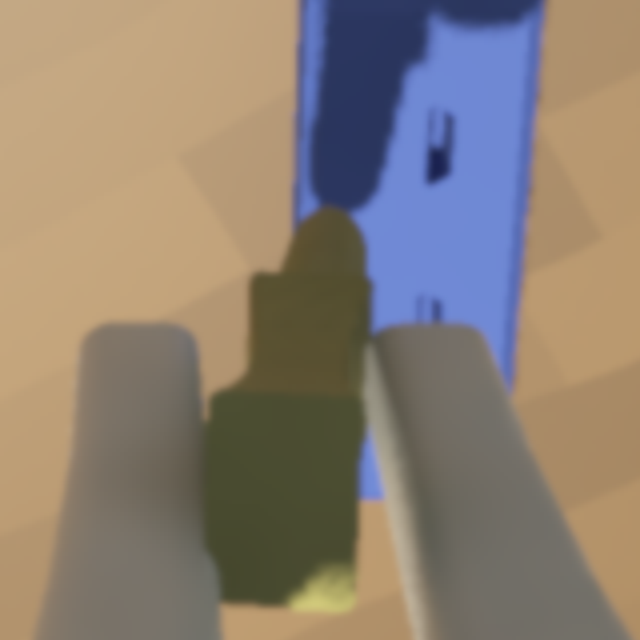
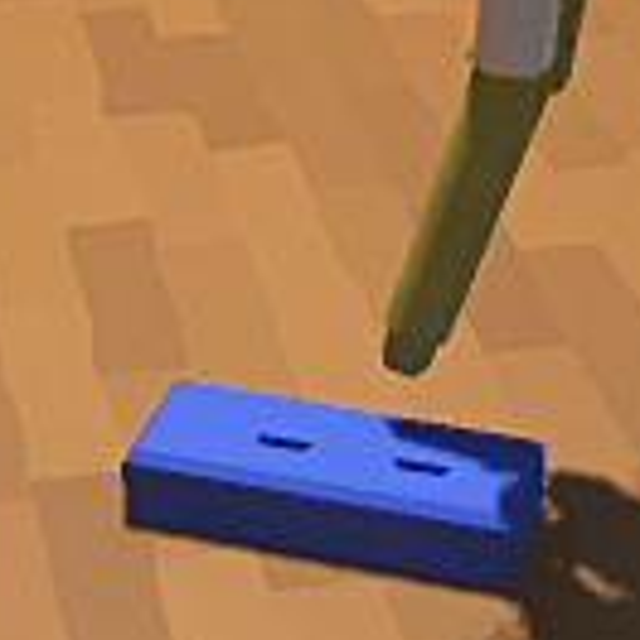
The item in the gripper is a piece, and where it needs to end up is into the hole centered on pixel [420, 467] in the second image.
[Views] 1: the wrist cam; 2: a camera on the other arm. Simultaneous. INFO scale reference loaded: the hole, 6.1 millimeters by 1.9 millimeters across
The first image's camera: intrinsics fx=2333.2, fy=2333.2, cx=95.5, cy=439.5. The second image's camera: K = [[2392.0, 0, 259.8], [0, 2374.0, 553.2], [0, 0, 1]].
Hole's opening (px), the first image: (440, 146)
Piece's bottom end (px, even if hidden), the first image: (330, 244)
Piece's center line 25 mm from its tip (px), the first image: (316, 319)
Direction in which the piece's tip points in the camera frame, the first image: [0.13, -0.26, 0.96]
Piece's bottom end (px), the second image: (399, 371)
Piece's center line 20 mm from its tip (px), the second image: (462, 208)
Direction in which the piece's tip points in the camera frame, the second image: [-0.29, 0.79, 0.54]
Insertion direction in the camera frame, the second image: [0.00, 0.80, 0.60]
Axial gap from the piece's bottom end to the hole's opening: 5.9 mm
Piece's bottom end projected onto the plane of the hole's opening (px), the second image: (397, 418)
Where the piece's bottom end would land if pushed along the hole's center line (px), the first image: (323, 209)
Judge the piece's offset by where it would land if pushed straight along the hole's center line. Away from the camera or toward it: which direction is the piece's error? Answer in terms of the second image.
Away from the camera.
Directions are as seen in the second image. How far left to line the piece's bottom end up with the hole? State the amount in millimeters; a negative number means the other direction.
-2.7
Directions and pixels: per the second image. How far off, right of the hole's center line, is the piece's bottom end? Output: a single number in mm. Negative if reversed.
-2.7
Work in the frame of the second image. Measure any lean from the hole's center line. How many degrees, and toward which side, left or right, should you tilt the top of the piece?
16.6 degrees, left
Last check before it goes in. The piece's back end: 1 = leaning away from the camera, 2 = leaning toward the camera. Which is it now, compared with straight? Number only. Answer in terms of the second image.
1
